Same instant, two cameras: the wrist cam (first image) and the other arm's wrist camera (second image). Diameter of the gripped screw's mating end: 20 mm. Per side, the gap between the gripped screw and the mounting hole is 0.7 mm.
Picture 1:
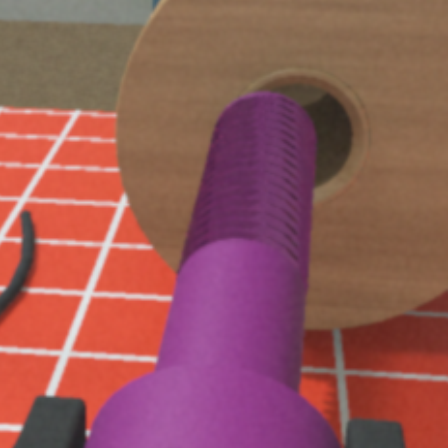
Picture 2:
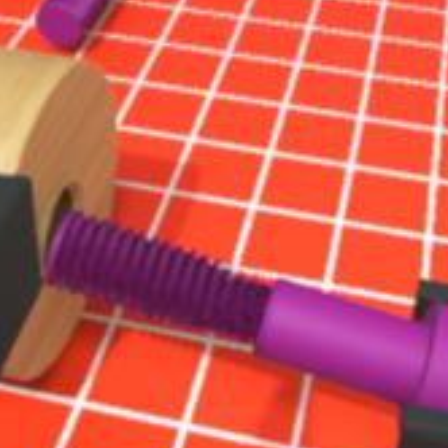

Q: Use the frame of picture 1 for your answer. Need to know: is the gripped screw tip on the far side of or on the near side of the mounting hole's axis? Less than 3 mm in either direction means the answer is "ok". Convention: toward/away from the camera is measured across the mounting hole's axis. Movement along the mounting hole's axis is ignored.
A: ok
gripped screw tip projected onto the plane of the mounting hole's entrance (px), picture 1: (264, 136)
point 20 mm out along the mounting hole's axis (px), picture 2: (142, 246)
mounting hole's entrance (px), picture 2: (64, 231)
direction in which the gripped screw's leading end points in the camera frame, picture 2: [-0.95, -0.30, 0.10]
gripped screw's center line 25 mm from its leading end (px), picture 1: (253, 204)
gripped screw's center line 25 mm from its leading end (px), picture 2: (158, 279)

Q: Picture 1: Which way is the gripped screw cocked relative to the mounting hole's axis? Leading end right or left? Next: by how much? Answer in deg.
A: 2° right

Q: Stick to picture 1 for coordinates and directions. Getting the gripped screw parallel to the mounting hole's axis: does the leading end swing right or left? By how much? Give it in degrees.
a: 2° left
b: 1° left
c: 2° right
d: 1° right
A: a
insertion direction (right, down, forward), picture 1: [0.12, -0.46, 0.88]

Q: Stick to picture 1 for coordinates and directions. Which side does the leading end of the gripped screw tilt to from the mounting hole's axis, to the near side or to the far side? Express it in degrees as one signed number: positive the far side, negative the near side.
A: -8

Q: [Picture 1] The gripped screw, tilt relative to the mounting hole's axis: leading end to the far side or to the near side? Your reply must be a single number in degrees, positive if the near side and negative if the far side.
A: 8
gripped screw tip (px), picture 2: (60, 246)
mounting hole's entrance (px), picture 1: (296, 142)
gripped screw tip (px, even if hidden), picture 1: (264, 138)
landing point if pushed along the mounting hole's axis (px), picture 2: (55, 245)

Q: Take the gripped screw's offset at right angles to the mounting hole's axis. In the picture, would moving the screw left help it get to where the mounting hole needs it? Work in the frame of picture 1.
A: No

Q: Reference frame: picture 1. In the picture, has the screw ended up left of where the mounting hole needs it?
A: Yes
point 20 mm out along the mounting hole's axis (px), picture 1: (296, 178)

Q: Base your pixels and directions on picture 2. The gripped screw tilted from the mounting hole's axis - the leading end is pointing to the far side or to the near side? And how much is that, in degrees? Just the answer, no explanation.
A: 5° to the near side

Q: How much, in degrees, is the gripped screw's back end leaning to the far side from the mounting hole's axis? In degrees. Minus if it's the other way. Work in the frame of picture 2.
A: 5
